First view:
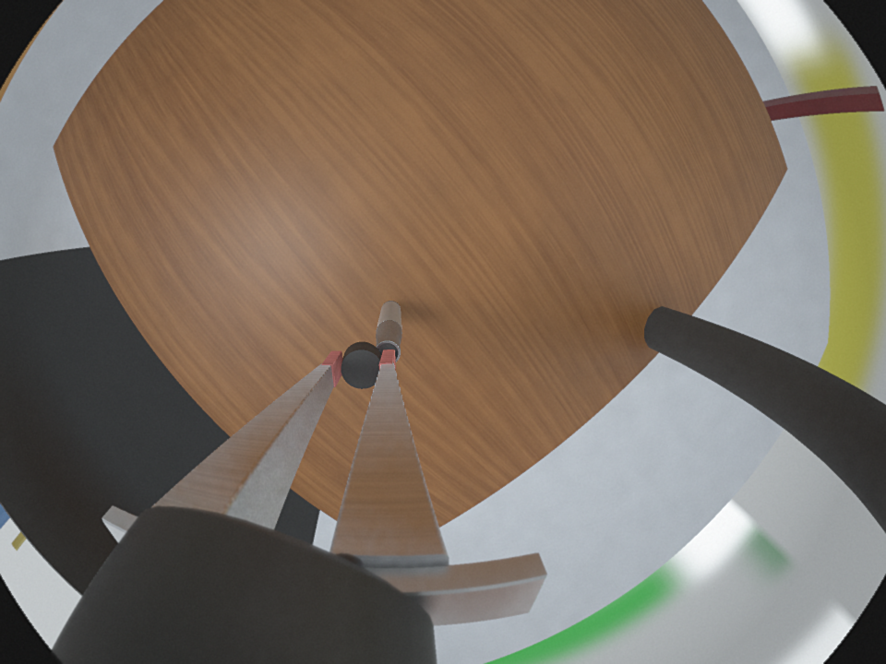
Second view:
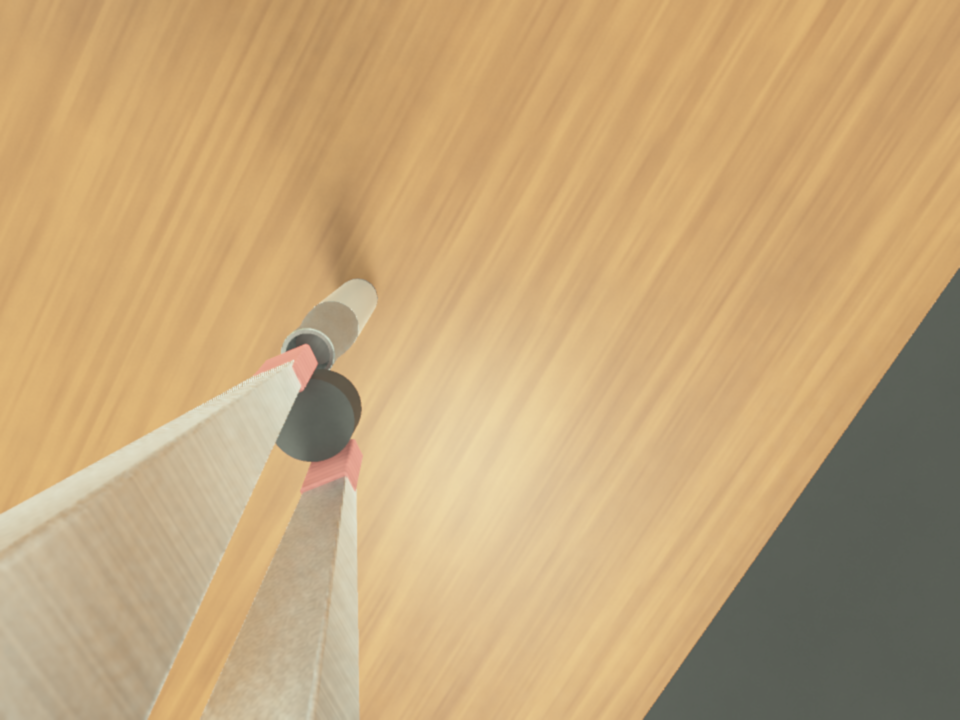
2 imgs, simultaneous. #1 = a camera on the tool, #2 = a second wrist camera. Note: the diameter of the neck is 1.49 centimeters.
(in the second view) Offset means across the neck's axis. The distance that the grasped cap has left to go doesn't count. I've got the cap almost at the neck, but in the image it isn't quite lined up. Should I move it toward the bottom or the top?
top
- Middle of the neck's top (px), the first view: (387, 353)
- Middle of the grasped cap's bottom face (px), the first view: (362, 360)
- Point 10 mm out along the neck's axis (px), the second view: (300, 362)
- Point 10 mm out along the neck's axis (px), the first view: (387, 359)
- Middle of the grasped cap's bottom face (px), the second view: (322, 407)
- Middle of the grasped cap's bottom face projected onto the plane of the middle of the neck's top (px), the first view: (364, 354)
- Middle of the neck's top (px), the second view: (307, 354)
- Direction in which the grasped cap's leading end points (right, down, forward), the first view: [-0.22, -0.27, 0.94]
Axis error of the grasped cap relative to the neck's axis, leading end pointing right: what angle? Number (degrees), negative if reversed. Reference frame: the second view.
1
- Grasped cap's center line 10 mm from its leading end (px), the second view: (314, 416)
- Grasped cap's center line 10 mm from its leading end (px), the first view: (362, 366)
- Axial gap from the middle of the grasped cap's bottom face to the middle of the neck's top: 10 mm
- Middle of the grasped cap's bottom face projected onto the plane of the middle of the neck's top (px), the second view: (328, 397)
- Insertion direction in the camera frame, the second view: [-0.07, -0.21, 0.97]
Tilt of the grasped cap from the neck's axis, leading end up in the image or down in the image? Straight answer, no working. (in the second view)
Down
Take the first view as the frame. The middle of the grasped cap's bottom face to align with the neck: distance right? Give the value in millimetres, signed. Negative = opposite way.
13
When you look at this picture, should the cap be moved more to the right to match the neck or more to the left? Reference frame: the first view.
right
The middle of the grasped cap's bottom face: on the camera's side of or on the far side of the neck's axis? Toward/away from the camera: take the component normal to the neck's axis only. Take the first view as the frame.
Far side
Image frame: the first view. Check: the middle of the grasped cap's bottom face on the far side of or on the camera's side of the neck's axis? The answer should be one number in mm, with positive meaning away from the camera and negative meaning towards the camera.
3
